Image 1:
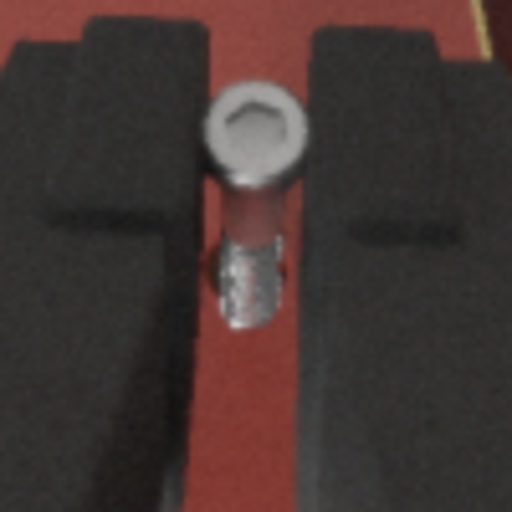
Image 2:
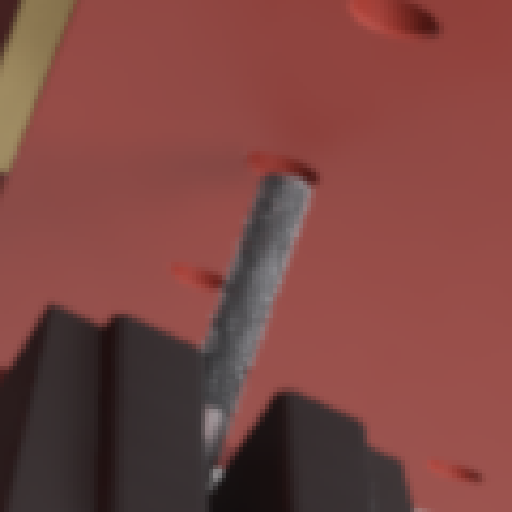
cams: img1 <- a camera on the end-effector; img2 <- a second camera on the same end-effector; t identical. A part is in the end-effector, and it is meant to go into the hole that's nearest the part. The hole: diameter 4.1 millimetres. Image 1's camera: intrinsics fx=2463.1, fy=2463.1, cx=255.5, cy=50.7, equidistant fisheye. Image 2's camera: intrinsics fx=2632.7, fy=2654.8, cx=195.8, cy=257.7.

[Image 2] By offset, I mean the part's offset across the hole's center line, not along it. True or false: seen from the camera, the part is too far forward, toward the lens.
True
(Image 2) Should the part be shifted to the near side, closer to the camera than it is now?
No
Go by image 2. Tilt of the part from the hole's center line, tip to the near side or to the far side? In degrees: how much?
1 deg to the far side
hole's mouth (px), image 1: x=247, y=266
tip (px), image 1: x=248, y=301
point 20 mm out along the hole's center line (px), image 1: x=236, y=131
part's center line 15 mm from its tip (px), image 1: x=252, y=208
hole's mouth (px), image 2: x=281, y=169
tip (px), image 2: x=286, y=183
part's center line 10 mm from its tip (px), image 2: x=228, y=350
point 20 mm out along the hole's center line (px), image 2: x=176, y=507
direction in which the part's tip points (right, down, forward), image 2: [0.32, -0.90, 0.30]
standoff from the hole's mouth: 1 mm
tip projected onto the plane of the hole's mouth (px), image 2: x=294, y=159
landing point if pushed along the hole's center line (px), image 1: x=249, y=309
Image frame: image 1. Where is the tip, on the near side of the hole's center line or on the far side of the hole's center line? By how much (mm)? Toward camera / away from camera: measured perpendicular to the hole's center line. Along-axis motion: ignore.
2 mm to the near side
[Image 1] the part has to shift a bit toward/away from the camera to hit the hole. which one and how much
away, 2 mm
